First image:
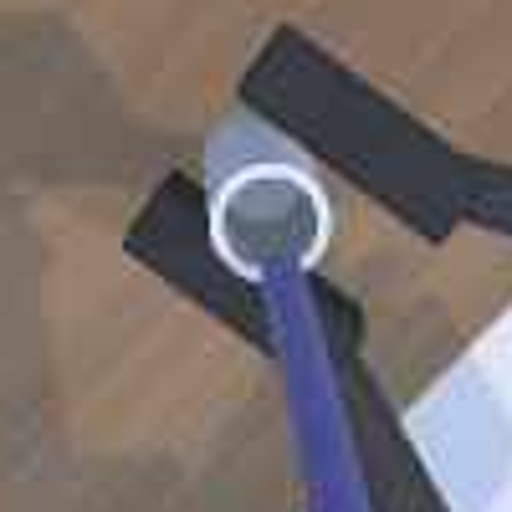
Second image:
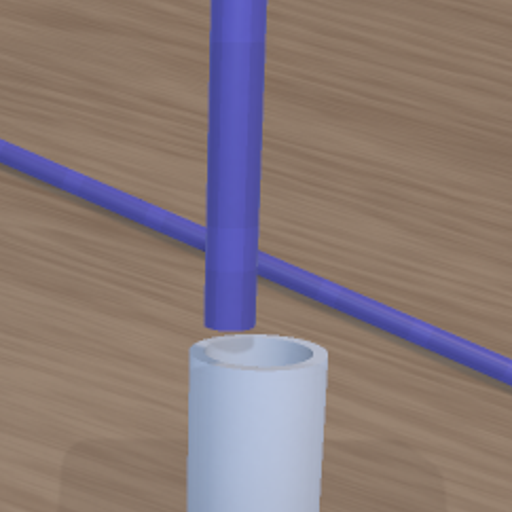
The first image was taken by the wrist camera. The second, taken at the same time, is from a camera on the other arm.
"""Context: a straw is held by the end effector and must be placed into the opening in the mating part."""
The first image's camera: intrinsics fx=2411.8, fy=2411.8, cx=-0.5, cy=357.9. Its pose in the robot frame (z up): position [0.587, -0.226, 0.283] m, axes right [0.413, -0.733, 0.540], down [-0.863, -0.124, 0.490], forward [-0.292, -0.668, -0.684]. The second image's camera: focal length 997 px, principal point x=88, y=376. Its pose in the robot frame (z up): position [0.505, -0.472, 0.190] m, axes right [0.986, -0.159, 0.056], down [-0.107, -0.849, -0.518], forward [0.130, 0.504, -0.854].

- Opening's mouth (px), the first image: x=270, y=223
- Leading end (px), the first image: x=282, y=273
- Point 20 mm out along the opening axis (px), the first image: x=278, y=258
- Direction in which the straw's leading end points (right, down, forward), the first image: [0.07, -0.24, 0.97]
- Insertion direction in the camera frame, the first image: [0.07, -0.24, 0.97]
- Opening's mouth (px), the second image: x=258, y=351
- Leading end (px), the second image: x=229, y=325
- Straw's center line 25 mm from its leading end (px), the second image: x=237, y=40
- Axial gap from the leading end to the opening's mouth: 3.6 mm
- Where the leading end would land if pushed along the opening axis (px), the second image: x=228, y=362
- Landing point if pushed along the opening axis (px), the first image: x=280, y=267
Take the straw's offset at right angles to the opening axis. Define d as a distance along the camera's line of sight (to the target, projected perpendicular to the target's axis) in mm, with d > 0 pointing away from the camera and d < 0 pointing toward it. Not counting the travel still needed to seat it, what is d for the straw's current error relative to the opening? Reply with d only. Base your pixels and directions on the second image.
-4.3
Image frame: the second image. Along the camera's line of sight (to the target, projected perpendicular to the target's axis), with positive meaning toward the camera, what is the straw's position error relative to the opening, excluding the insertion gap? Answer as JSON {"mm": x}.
{"mm": 4.3}
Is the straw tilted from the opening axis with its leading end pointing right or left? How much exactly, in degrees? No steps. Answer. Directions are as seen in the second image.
0 deg
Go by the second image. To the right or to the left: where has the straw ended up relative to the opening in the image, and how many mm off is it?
To the left, 2.8 mm
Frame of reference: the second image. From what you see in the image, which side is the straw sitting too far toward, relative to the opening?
The left
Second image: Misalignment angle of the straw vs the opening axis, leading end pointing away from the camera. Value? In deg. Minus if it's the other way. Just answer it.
0
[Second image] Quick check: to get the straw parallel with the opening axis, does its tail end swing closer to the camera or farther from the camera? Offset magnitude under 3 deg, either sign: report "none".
none
